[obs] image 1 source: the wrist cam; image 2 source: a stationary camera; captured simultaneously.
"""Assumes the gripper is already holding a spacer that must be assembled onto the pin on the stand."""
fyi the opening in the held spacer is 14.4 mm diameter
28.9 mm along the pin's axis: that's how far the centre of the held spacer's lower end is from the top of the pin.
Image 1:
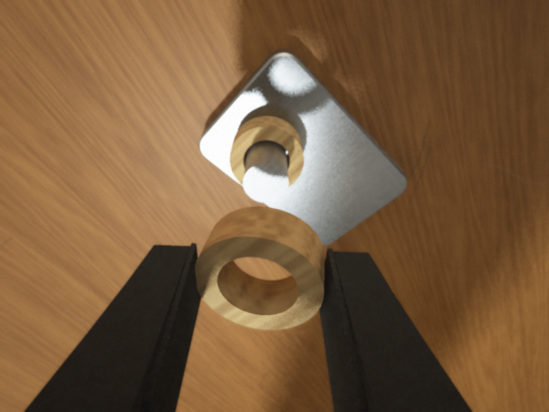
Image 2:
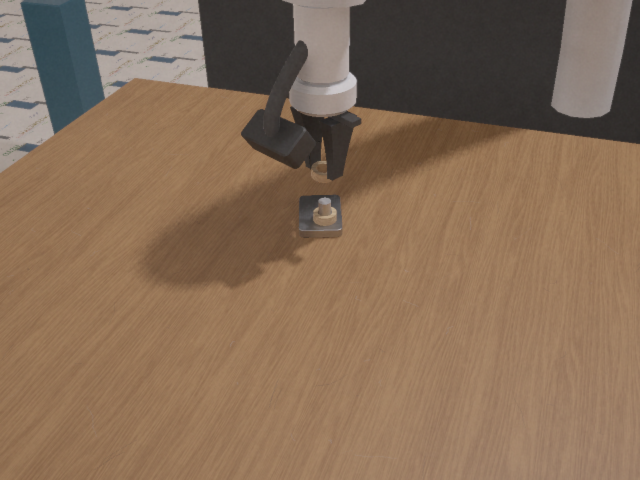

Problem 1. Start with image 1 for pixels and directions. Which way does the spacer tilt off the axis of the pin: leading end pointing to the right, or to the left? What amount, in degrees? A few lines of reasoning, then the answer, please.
Leading end at [265, 254]
10 mm back along its center line: [255, 293]
If it were straight, that would be at [264, 295]
The difference has a component of 8.9 px to the left
At about 5.85 px/mm, that's 8.9 / 5.85 = 1.5 mm
Its tail end leans asin(1.5 / 10) = 9° that way, so its leading end points to the right
Answer: right, 9°

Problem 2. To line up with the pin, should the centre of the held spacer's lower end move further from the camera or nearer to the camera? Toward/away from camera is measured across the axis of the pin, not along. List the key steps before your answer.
Image 1: leading end at [265, 254], pin at [265, 183]
Image 2: leading end at [323, 175], pin at [324, 201]
Let g be the gap along the axis, d the offset away from image 1's camera, and s the offset to the right in image 1
s ≈ 0.4 mm
In image 1 it looks 13.8 mm out along the axis: 0.52 g + 0.86 d = 13.8
In image 2 it looks 24.2 mm out along the axis: 0.85 g + 0.36 d + 0.39 s = 24.2
Solving: g = 28.9 mm, d = -1.4 mm
Answer: further
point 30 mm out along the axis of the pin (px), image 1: [263, 262]
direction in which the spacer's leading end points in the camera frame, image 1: [0.16, -0.54, 0.83]
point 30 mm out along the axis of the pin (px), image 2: [324, 174]
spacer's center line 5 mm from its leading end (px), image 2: [323, 171]
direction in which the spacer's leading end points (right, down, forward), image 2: [-0.07, 0.73, 0.68]
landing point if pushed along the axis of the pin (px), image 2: [323, 201]
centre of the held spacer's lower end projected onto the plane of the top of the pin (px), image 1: [267, 179]

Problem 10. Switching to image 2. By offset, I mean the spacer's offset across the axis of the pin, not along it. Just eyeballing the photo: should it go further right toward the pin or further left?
It should go further right.

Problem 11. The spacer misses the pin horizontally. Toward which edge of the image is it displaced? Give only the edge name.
left
